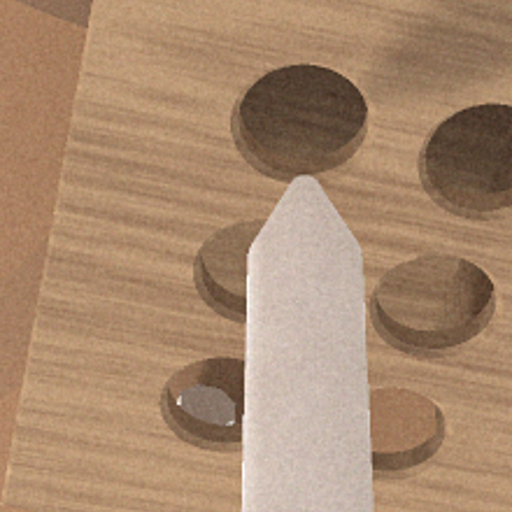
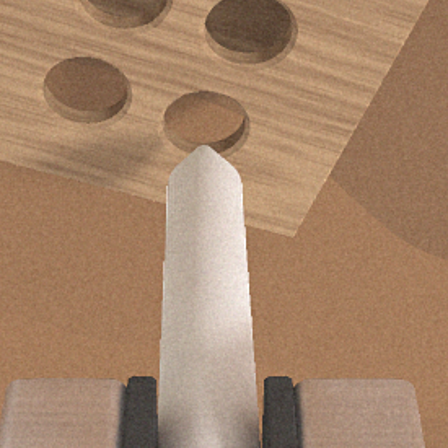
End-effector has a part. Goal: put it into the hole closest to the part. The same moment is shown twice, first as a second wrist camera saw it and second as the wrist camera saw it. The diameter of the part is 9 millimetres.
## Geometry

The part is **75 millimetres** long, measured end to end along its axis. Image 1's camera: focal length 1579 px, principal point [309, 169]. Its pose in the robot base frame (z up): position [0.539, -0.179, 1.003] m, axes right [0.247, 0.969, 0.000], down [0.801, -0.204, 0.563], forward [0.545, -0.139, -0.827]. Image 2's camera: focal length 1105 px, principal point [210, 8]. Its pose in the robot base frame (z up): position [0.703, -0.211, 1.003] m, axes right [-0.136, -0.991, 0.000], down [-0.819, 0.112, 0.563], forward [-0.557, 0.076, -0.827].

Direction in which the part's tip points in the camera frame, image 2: [-0.01, -0.39, 0.92]
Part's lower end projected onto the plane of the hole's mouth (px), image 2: [204, 118]
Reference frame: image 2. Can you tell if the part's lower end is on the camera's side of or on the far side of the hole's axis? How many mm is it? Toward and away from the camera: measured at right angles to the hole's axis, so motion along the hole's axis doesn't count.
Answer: 1.5 mm to the camera's side
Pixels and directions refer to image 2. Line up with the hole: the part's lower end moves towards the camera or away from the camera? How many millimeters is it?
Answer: 1.5 mm away
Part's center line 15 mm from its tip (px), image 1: [305, 328]
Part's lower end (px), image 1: [304, 185]
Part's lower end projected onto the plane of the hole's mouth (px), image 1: [304, 139]
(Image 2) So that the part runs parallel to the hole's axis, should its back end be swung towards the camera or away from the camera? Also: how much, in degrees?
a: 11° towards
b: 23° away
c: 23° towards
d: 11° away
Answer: d
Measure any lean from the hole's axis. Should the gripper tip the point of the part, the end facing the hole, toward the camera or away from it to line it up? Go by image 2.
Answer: Toward the camera
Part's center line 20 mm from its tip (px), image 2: [205, 245]
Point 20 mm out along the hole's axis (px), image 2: [203, 237]
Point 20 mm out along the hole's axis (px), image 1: [302, 270]
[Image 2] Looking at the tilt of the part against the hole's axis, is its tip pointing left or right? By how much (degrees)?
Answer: 1° left
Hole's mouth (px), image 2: [203, 127]
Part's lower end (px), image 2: [204, 152]
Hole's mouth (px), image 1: [303, 124]
